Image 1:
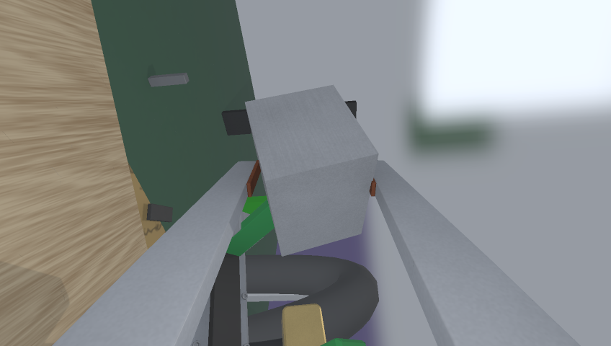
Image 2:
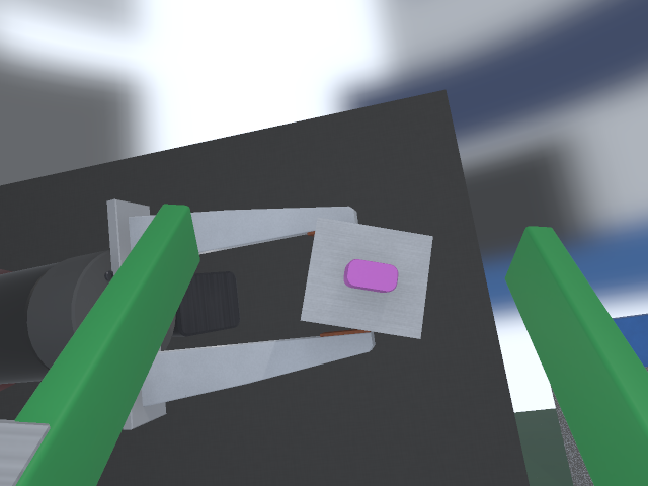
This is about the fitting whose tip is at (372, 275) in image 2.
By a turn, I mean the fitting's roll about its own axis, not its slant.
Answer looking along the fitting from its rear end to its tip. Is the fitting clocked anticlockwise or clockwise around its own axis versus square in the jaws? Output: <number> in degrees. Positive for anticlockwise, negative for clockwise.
+16

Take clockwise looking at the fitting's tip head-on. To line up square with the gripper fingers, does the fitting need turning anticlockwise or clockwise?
Anticlockwise
